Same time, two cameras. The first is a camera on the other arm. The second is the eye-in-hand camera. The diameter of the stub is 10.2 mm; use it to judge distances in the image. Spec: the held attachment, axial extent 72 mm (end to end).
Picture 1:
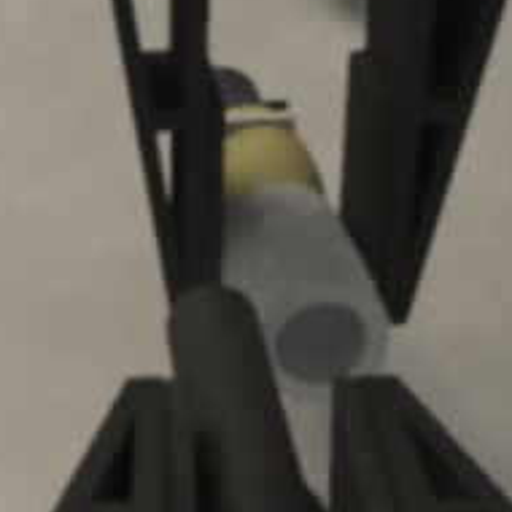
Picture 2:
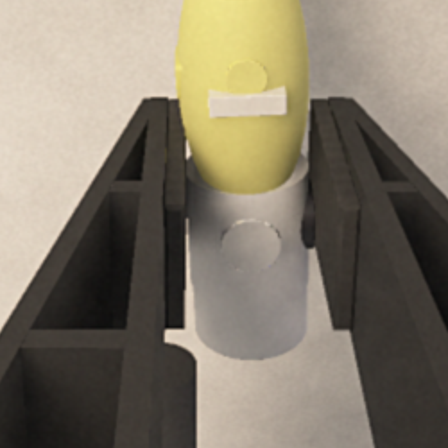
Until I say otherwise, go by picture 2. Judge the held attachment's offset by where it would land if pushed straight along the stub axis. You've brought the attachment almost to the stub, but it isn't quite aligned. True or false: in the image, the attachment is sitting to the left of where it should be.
False
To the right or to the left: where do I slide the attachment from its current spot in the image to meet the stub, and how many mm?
To the left, 13 mm
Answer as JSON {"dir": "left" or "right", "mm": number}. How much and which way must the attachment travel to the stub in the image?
{"dir": "left", "mm": 13}
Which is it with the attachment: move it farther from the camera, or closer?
Move it closer to the camera, 5 mm.
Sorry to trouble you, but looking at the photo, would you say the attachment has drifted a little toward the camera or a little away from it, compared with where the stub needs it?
away
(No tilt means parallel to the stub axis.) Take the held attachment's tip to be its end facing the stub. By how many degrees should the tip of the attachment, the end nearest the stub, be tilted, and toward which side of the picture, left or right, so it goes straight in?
2.6° to the left
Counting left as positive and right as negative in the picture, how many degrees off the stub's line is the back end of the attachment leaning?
2.6°
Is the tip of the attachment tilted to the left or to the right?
The tip is tilted to the right.
